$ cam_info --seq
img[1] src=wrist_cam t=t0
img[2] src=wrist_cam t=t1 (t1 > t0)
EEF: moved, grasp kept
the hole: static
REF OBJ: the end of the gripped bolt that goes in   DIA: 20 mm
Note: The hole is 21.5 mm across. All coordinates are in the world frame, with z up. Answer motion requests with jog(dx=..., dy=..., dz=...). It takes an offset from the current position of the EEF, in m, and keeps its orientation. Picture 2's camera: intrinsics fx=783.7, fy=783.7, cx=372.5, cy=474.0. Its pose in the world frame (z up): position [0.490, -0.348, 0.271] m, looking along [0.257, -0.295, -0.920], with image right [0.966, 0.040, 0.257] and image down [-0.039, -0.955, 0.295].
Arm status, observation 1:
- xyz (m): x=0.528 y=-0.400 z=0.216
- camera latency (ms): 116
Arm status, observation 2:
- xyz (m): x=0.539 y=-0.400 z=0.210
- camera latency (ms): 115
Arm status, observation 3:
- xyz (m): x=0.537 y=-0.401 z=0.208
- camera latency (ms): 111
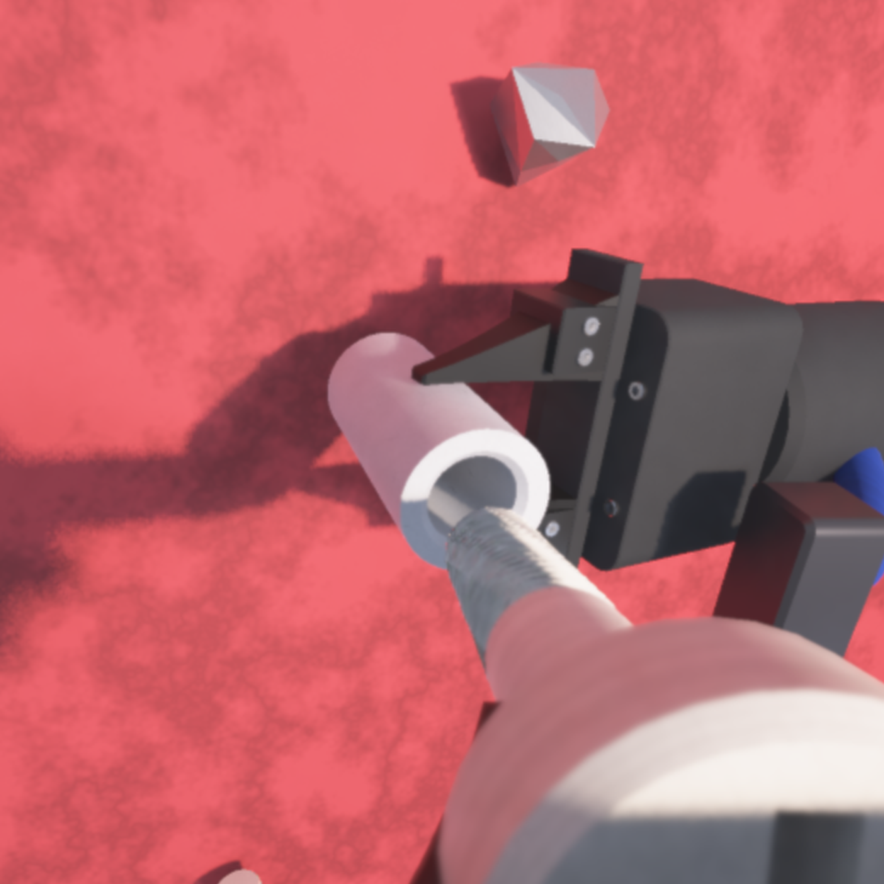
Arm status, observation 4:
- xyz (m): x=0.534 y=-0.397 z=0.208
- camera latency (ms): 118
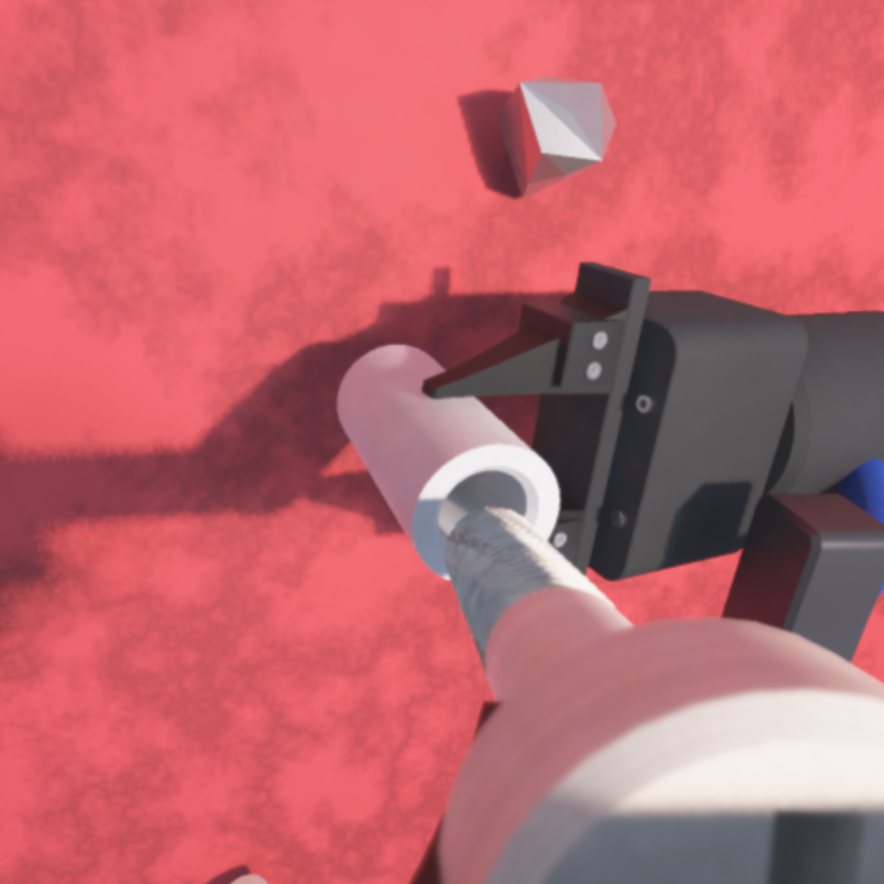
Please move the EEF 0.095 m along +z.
jog(dx=0.000, dy=0.000, dz=0.095)
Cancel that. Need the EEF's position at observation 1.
x=0.528 y=-0.400 z=0.216
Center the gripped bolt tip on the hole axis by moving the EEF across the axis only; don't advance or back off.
jog(dx=0.005, dy=0.001, dz=0.000)
